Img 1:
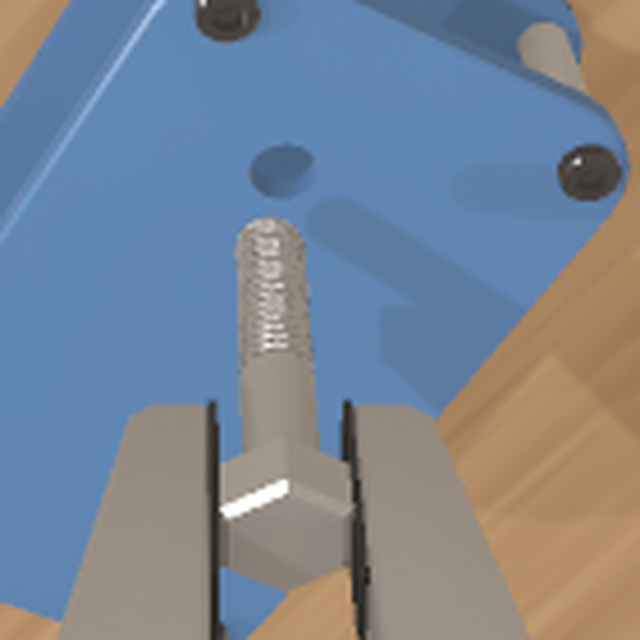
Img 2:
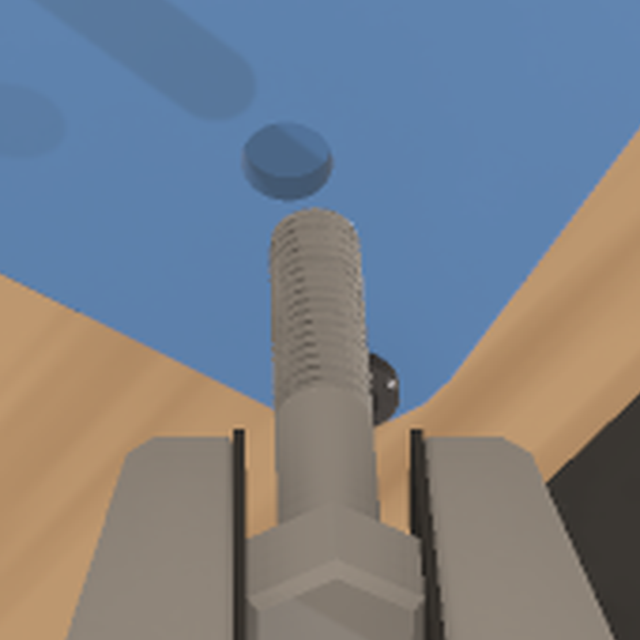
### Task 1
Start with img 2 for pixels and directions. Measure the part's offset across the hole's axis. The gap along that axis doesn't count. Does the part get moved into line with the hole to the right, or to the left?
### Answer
left

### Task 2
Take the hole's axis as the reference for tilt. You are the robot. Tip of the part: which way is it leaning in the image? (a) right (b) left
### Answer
b

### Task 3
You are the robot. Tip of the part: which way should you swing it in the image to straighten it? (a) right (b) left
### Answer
a

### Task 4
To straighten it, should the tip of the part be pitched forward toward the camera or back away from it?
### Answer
The tip should be pitched back away from the camera.

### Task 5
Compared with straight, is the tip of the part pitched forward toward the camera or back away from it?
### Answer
The tip is pitched forward toward the camera.
